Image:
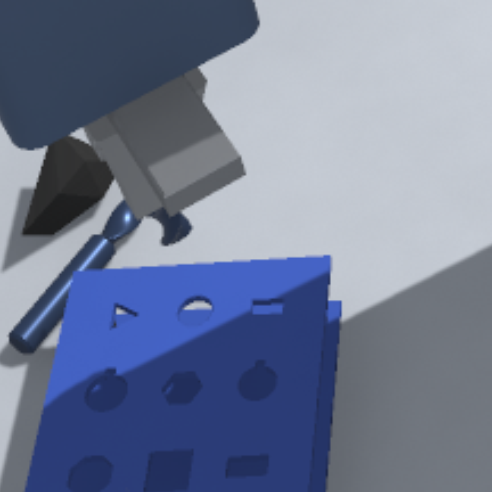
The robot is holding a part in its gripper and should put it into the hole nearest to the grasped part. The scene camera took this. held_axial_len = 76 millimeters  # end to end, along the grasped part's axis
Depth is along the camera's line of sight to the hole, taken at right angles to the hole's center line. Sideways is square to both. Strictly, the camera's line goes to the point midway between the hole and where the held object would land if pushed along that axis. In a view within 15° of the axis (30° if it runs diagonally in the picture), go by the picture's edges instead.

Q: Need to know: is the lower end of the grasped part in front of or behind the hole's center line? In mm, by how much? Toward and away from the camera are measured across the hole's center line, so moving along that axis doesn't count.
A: In front, 5 mm

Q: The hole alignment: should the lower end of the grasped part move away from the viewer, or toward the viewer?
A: Away

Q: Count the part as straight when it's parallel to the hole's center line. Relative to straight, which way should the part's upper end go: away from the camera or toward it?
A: Its upper end should go away from the camera.
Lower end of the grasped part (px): (176, 234)
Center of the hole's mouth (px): (194, 311)
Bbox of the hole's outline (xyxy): [176, 295, 211, 326]
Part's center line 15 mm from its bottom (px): (164, 213)
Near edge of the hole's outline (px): (198, 324)
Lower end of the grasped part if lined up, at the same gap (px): (166, 222)
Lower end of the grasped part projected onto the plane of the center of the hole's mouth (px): (204, 323)
